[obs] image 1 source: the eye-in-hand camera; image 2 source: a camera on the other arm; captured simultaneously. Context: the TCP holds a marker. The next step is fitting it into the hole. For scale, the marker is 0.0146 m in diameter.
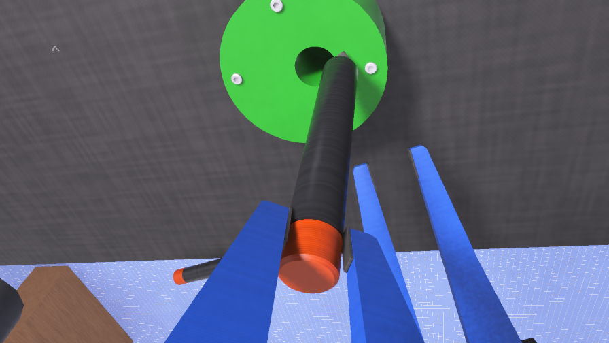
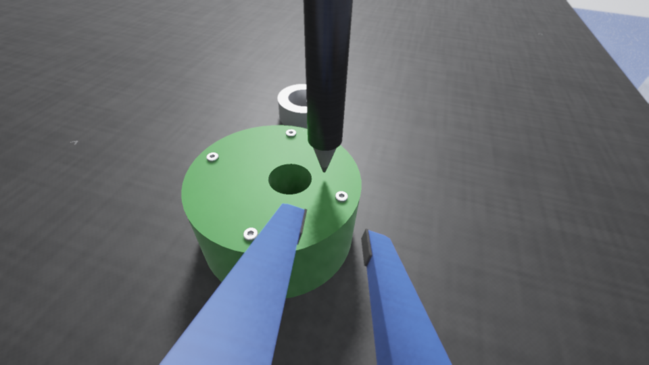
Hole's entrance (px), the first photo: (315, 67)
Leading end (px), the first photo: (343, 52)
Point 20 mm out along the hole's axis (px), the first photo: (310, 85)
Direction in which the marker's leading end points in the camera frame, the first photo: [0.14, -0.65, 0.75]
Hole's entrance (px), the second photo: (290, 178)
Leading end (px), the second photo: (324, 171)
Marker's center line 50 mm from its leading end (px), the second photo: (326, 71)
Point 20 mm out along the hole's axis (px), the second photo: (288, 145)
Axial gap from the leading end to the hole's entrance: 3.4 mm
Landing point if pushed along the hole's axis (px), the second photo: (323, 176)
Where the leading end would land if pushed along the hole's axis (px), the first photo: (343, 49)
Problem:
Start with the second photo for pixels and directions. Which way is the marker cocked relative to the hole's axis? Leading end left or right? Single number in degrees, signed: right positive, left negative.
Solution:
2
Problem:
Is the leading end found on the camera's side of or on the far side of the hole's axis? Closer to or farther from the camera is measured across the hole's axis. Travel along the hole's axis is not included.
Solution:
Far side
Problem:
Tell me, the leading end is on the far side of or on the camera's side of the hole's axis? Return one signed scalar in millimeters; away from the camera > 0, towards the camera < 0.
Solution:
1.3
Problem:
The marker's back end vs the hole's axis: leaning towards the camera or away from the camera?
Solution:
Towards
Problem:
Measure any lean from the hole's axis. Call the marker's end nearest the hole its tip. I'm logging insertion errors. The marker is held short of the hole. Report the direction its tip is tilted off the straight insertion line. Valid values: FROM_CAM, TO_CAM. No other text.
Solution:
FROM_CAM
